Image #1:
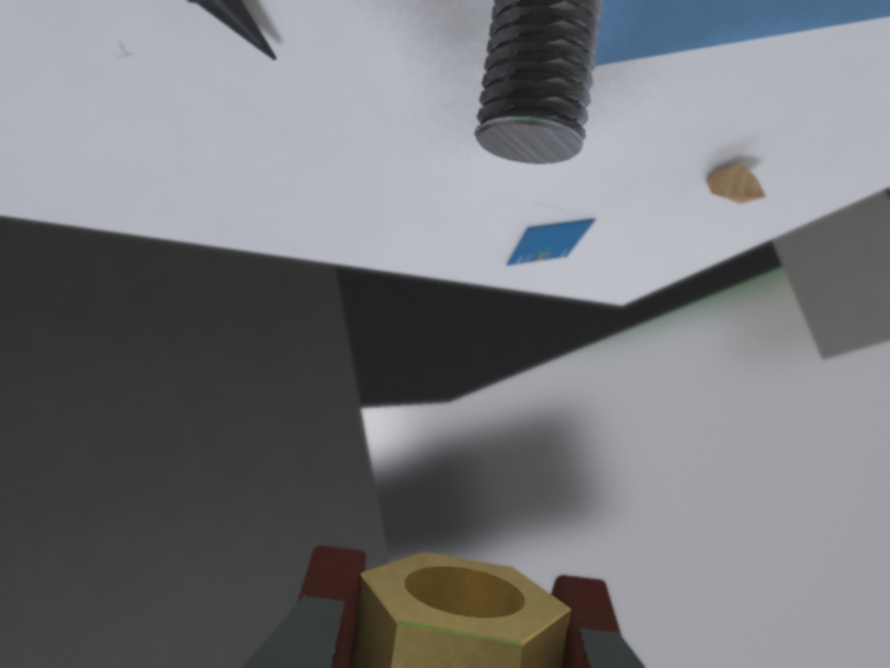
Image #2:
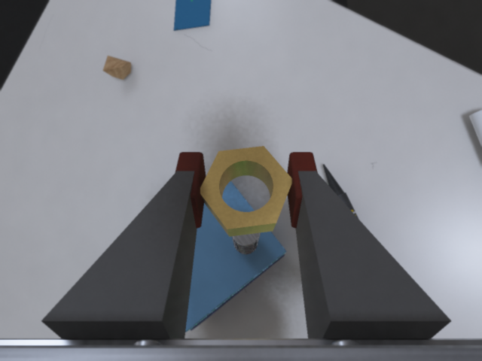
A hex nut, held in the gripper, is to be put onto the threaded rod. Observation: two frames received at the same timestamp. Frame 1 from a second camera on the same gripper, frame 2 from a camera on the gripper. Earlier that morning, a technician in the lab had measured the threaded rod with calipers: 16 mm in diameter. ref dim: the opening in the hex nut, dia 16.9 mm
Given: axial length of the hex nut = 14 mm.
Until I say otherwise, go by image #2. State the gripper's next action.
It's lined up and straight, so slide it straight on.
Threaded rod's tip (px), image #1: [528, 145]
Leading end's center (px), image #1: [464, 589]
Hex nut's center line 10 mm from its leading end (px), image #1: [454, 662]
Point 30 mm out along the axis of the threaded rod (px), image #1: [499, 352]
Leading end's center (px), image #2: [246, 197]
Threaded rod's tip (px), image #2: [245, 231]
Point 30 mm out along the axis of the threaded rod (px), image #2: [245, 219]
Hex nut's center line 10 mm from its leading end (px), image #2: [246, 189]
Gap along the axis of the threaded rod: 63.2 mm
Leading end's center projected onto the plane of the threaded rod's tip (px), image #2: [246, 231]
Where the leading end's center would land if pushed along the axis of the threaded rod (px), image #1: [526, 145]
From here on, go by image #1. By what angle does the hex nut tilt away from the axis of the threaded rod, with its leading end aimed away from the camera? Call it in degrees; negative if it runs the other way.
0
